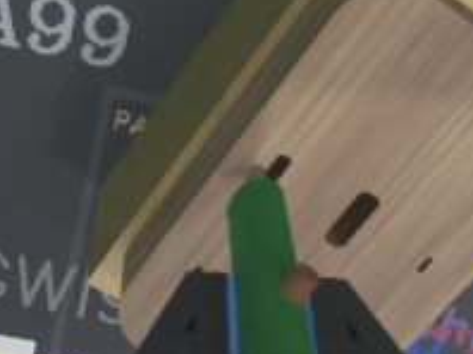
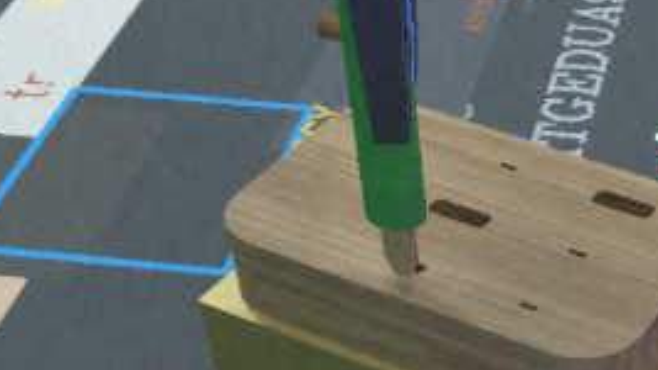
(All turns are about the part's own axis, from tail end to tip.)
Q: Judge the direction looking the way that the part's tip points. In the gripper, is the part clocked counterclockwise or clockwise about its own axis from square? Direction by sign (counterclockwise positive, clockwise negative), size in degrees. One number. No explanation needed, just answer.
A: -26
